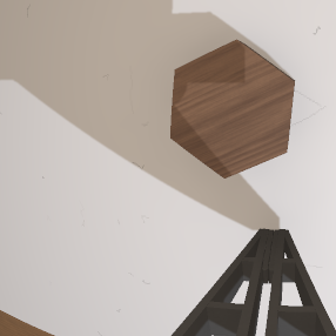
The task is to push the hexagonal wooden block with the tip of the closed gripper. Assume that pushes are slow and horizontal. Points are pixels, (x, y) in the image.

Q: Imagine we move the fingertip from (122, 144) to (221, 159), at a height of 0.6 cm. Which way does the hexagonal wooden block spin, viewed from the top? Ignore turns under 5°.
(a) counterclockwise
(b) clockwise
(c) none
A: a
